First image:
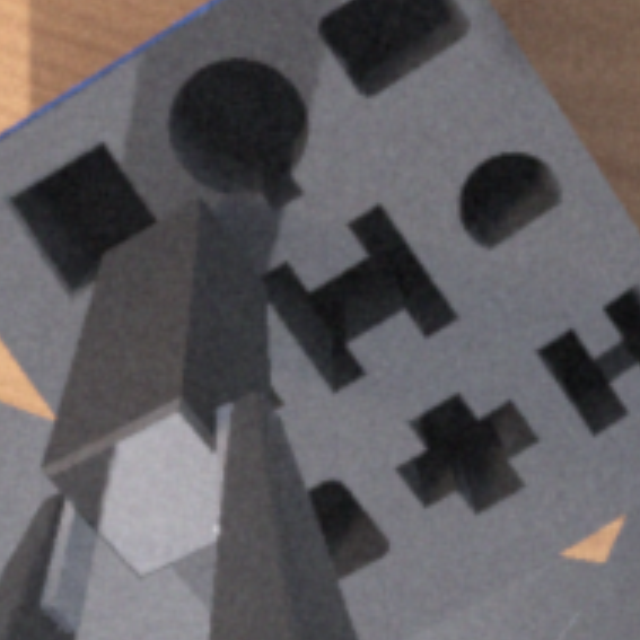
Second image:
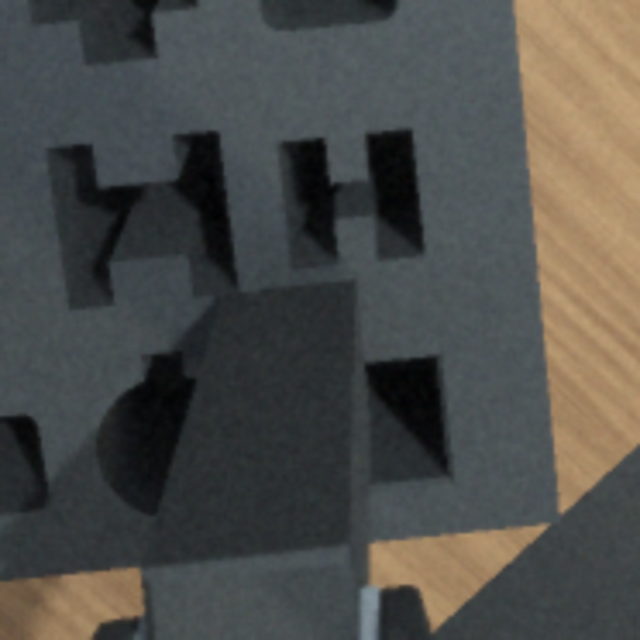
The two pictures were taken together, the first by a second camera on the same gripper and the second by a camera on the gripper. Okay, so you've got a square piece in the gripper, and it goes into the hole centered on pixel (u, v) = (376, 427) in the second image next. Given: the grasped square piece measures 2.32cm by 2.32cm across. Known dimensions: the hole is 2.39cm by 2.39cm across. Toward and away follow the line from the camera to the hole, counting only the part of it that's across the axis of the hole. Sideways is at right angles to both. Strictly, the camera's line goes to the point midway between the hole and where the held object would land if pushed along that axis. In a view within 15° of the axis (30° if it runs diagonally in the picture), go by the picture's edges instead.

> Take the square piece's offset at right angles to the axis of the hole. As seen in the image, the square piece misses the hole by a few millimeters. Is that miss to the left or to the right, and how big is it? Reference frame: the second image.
To the left, 14.9 mm
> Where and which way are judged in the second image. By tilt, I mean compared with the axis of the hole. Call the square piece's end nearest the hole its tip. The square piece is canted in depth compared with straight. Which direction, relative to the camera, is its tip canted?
Away from the camera
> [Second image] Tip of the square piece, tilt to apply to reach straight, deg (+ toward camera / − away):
8°
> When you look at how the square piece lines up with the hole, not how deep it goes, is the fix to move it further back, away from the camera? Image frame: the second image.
Yes
